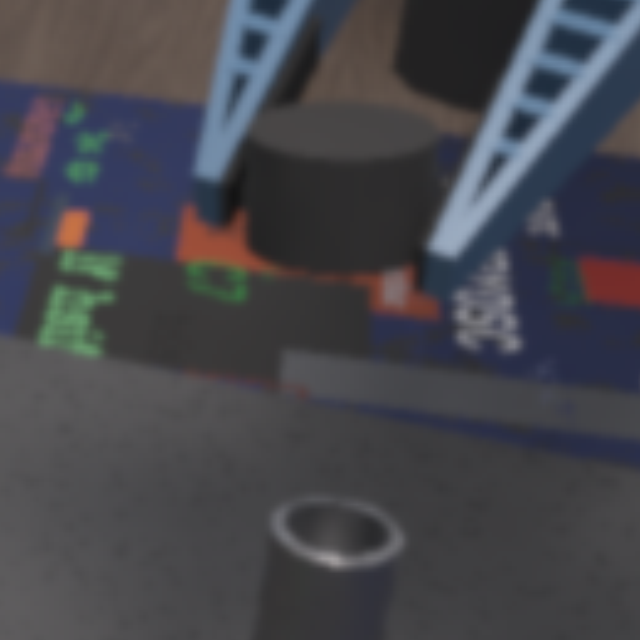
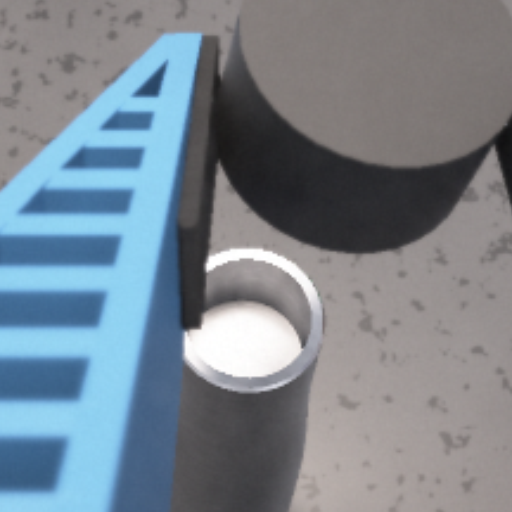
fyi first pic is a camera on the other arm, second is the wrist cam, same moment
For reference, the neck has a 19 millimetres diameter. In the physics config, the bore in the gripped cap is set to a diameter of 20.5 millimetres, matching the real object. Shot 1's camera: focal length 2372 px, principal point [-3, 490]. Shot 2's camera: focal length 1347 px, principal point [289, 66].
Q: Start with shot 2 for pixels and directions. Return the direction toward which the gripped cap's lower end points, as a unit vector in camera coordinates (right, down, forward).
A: [-0.19, 0.56, 0.81]

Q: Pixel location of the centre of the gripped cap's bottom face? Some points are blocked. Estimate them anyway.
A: [342, 135]

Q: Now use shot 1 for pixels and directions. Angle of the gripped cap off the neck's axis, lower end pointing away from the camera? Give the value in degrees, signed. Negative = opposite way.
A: -1.3

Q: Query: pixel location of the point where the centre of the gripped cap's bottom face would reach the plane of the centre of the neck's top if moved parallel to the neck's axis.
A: [294, 516]

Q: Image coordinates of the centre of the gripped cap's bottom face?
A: [337, 244]

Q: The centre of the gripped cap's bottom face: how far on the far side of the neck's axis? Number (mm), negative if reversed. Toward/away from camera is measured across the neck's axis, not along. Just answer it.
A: 1

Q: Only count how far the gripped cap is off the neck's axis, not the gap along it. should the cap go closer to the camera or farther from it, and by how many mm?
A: closer to the camera, 1 mm

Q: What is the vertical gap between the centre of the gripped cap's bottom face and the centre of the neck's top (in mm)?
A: 42 mm

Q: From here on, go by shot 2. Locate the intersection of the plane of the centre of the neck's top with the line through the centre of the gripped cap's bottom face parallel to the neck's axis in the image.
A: [301, 317]

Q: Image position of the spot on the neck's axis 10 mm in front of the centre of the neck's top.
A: [253, 280]

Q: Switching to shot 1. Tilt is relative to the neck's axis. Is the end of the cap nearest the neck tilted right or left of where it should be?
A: right

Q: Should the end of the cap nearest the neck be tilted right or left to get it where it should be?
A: left

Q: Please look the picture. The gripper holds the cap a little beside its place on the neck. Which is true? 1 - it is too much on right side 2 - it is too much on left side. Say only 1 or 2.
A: 2

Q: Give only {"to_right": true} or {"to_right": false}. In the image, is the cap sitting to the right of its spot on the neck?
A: {"to_right": false}

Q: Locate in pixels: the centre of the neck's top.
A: [337, 528]

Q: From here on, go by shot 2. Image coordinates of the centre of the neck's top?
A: [248, 316]

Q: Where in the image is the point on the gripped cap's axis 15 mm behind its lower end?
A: [380, 47]

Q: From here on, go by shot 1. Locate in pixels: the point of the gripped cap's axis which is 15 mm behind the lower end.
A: [342, 137]
